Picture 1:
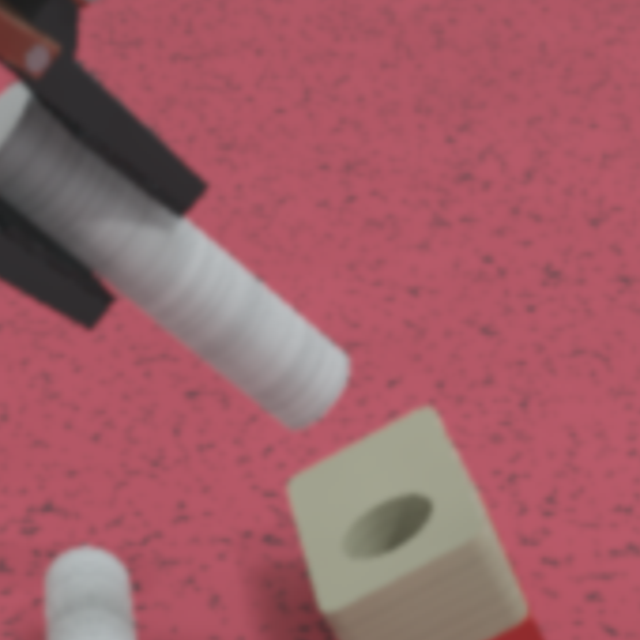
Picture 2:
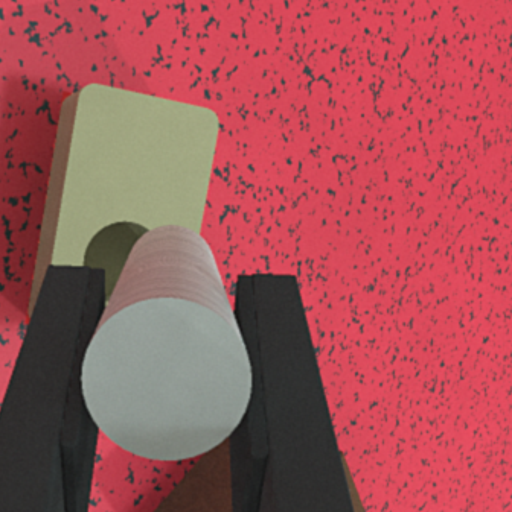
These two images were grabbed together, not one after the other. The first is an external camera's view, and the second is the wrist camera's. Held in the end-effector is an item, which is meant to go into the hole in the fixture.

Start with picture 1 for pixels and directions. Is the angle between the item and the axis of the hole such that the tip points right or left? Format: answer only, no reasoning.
right
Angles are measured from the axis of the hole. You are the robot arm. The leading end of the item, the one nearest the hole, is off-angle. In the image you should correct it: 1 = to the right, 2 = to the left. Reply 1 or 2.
2
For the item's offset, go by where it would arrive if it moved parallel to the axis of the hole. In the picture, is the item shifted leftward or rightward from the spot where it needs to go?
It's shifted rightward.
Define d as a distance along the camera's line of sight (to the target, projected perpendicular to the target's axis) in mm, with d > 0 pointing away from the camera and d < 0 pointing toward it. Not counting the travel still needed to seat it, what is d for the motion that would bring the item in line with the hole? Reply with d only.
-2
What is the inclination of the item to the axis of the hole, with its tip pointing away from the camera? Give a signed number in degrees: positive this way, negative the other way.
5
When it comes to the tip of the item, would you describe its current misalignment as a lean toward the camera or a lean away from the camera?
Away
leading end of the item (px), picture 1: [315, 391]
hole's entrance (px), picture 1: [386, 526]
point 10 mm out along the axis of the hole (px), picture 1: [366, 490]
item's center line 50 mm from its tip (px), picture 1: [141, 246]
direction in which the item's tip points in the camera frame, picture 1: [0.69, 0.45, 0.57]
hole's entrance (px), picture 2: [124, 263]
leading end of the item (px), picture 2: [170, 268]
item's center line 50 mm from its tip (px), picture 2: [168, 313]
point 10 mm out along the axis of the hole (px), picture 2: [134, 266]
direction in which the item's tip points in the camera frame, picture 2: [0.07, -0.18, 0.98]
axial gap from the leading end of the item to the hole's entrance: 35 mm
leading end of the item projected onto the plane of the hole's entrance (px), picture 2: [128, 255]
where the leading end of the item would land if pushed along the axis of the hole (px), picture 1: [388, 520]
